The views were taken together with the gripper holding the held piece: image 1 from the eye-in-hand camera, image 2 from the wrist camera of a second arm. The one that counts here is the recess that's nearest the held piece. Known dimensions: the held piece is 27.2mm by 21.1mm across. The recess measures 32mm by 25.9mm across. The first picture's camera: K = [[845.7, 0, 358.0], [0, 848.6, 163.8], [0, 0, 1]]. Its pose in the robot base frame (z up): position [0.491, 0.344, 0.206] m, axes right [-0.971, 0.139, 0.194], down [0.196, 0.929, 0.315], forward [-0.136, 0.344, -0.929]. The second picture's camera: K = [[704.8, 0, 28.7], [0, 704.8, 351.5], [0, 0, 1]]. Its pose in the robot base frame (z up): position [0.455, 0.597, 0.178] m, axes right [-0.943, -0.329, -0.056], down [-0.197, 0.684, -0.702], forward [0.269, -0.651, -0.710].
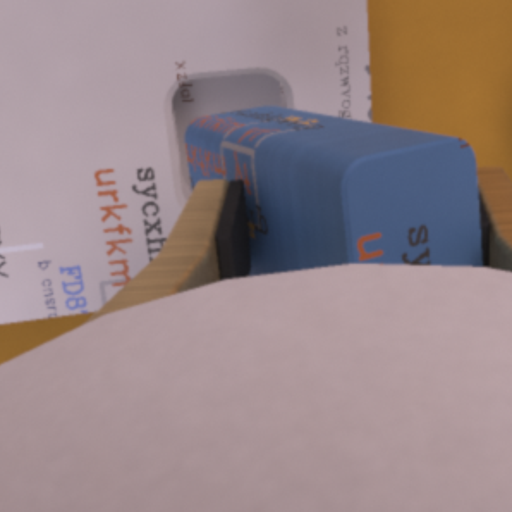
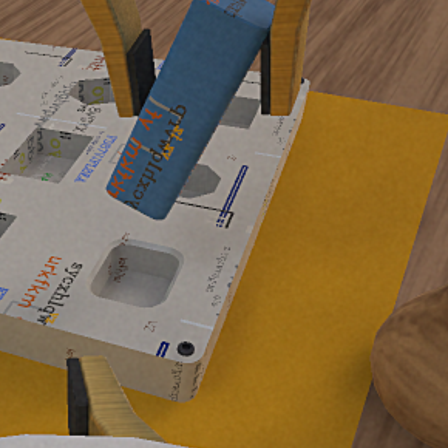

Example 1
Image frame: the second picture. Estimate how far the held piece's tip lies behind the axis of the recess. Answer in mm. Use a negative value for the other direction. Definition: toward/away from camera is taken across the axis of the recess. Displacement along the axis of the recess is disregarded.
2.5
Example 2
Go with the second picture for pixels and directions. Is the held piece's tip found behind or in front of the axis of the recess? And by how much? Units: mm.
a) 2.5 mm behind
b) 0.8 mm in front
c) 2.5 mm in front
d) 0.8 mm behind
a
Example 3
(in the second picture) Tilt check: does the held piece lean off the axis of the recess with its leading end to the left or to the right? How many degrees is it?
21° left
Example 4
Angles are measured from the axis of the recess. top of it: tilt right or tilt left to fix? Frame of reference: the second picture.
left
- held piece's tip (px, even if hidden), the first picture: [242, 180]
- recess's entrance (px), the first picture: [233, 145]
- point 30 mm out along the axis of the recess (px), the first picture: [242, 190]
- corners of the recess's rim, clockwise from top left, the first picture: [168, 82], [284, 72], [294, 203], [184, 216]
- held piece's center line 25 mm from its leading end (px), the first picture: [299, 201]
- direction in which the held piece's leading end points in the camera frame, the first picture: [-0.50, -0.13, 0.86]
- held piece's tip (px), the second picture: [143, 191]
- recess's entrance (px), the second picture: [135, 271]
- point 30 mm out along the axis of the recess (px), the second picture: [140, 198]
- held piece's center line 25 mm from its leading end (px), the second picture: [178, 123]
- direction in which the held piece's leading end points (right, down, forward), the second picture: [-0.31, 0.66, 0.69]
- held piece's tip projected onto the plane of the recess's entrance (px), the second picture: [138, 267]
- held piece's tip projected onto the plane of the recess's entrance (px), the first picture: [233, 134]
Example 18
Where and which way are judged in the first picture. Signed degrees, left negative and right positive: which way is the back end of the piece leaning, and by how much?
+20°
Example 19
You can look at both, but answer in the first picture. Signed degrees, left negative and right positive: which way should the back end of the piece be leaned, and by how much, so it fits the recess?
-20°
